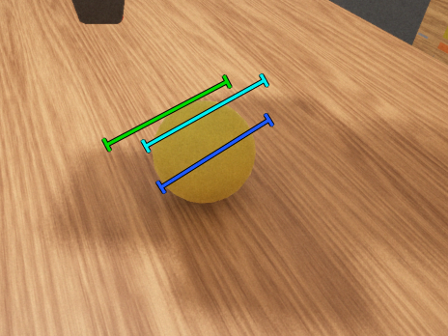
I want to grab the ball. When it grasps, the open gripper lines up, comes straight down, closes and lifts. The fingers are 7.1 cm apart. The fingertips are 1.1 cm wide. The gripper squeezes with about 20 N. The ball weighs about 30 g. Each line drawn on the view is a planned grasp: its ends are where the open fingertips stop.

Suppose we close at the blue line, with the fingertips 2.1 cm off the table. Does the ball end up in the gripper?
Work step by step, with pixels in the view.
Open fingertips: [161, 187] and [268, 119]
Way in: clear.
The fingers overlap it by 2.5 cm from their tips.
Width at the pads: 4.5 cm
Once gripped, the pads press on it head-on.
Weight: about 30 g
Center of mass: [203, 152], 0.3 cm horizontally from the middle of where it's gripped
The pads can hold that.
Answer: Yes.
